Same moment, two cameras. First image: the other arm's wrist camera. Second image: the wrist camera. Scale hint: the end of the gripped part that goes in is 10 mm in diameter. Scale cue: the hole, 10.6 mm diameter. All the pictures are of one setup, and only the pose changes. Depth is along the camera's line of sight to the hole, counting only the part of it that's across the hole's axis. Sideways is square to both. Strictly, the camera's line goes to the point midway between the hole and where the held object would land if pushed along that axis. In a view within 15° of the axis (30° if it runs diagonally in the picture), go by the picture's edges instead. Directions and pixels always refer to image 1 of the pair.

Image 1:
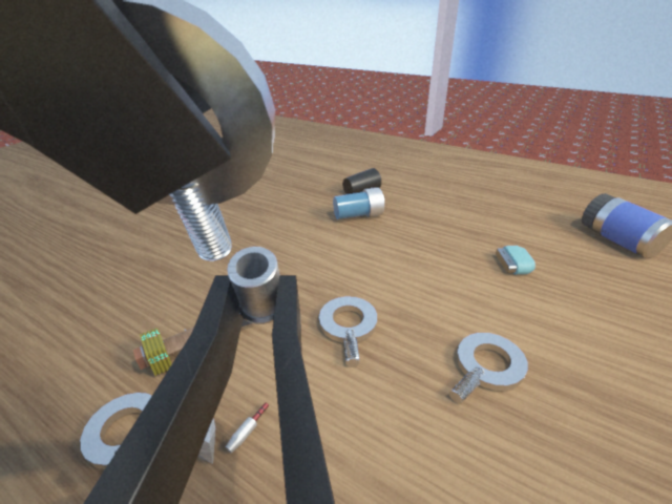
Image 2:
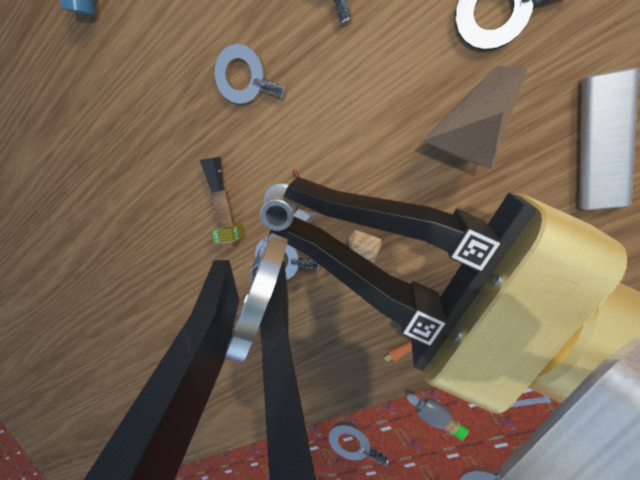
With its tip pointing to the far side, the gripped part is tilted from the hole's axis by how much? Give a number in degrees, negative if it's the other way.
0.0
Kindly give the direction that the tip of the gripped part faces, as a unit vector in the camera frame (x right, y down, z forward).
[0.00, 0.60, 0.80]

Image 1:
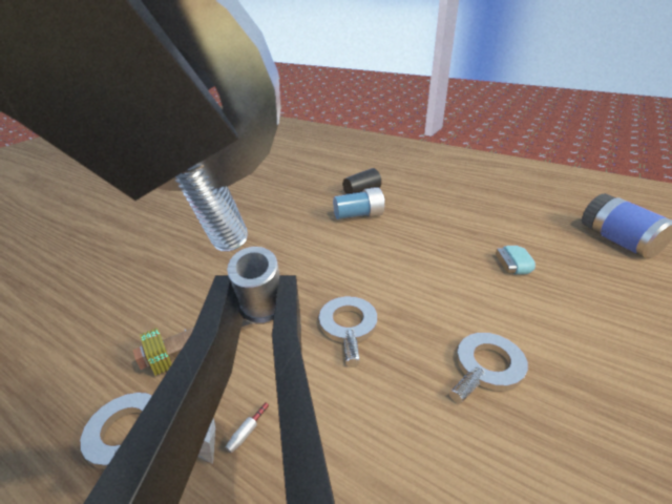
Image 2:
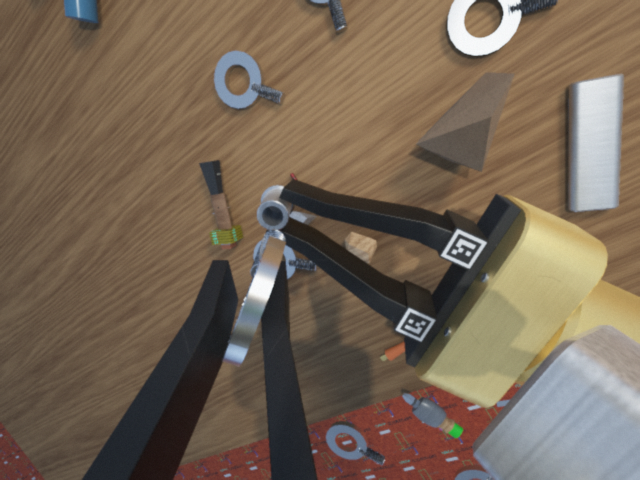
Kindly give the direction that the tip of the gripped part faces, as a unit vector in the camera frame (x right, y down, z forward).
[0.10, 0.59, 0.80]

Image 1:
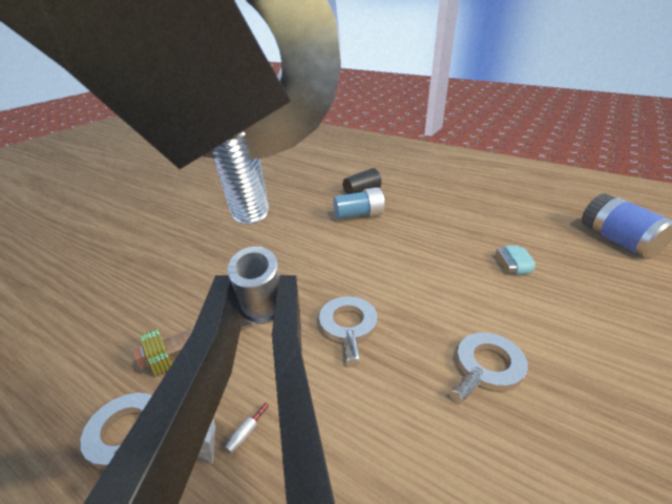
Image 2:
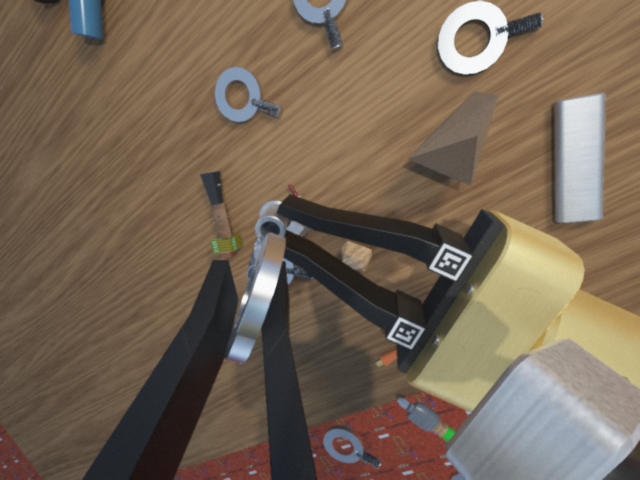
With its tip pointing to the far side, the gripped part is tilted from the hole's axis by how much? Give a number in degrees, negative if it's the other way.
3.9
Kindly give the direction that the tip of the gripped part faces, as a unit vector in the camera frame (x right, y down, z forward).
[-0.03, 0.55, 0.84]
